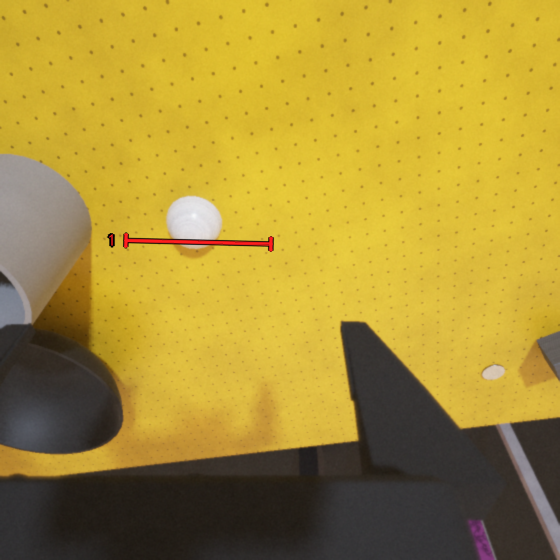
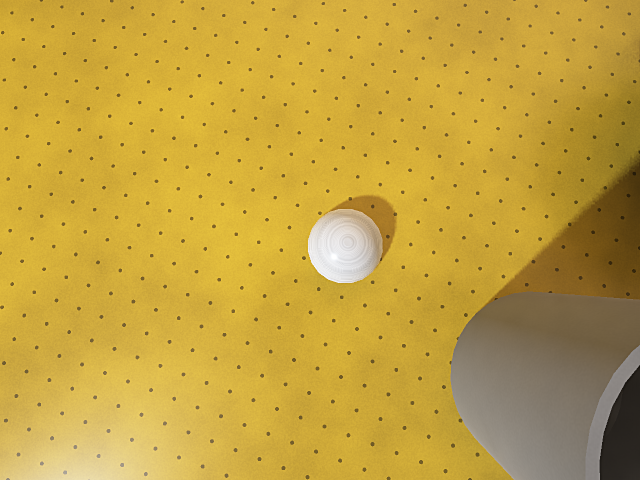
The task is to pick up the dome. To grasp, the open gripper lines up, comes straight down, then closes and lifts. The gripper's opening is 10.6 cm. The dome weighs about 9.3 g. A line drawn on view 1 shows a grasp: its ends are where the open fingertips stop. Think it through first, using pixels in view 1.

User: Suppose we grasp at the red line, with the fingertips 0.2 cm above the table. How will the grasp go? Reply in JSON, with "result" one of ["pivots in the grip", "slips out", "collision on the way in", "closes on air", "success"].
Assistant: Open fingertips: (125, 240) and (270, 243)
Way in: a finger hits the mug at (30, 314).
Answer: {"result": "collision on the way in"}
